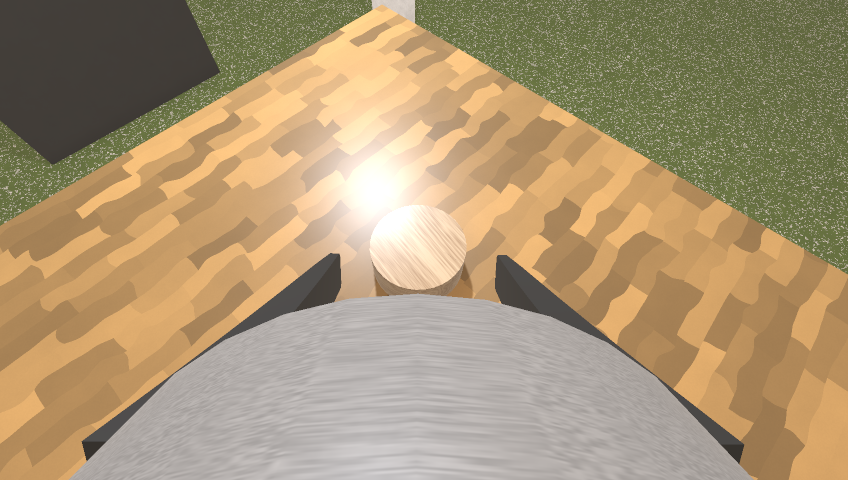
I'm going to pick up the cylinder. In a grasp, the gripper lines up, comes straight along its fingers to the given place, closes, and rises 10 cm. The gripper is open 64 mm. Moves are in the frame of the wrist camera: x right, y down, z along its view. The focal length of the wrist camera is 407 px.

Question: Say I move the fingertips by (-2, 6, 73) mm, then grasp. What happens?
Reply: It's held firmly, and lifts cleanly.

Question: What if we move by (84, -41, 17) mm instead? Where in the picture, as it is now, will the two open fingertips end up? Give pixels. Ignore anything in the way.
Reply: (533, 177) and (672, 179)

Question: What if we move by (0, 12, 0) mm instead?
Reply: (340, 297) and (495, 299)

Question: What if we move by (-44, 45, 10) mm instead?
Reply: (245, 371) and (392, 372)

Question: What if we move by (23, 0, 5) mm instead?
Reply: (397, 268) and (547, 270)
